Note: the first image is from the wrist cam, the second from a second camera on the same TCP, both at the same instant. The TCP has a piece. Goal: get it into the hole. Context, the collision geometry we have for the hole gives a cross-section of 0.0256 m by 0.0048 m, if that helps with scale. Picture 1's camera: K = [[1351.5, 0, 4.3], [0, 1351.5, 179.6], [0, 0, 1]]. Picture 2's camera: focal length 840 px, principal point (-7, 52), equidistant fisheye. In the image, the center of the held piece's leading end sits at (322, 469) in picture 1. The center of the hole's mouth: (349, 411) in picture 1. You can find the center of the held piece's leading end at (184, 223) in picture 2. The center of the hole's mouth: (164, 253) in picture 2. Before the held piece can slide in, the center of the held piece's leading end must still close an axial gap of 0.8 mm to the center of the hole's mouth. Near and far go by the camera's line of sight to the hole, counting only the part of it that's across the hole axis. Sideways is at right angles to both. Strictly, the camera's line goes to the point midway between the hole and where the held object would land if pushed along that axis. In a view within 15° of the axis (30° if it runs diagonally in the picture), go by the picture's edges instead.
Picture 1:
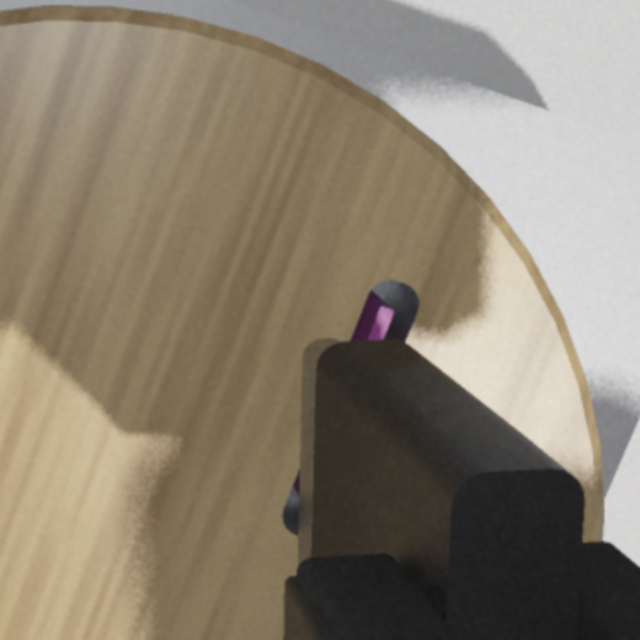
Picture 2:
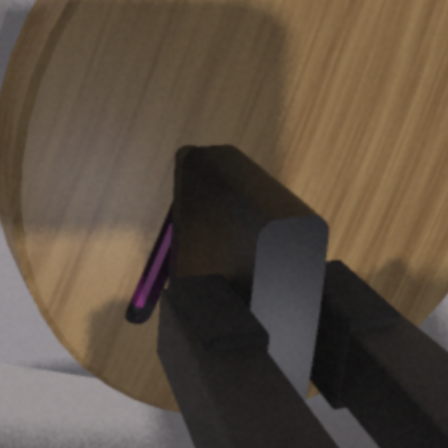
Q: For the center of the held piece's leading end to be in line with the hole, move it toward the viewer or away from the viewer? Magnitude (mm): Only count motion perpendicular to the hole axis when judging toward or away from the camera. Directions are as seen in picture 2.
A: Away, 2 mm
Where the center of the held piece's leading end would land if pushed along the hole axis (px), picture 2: (182, 221)
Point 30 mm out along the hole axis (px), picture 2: (253, 352)
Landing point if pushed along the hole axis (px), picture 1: (320, 466)

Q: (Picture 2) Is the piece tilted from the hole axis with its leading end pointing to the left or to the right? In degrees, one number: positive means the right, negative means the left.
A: +3
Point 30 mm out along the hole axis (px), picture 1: (445, 544)
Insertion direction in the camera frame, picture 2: [-0.20, -0.21, 0.96]
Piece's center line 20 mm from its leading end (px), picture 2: (228, 278)
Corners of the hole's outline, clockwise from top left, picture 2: (182, 175), (208, 182), (147, 326), (121, 321)
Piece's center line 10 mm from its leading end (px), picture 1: (359, 515)

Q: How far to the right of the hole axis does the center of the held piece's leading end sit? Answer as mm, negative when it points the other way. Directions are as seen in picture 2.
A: +5

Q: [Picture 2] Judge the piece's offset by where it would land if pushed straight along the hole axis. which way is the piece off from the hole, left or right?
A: right

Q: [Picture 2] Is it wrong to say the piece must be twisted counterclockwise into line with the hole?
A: Yes

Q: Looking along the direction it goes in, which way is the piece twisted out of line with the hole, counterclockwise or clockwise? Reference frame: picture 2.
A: It's twisted 20° counterclockwise out of line.

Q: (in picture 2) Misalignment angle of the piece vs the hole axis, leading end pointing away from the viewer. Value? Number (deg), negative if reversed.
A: +6

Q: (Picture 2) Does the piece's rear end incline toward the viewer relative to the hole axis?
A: Yes
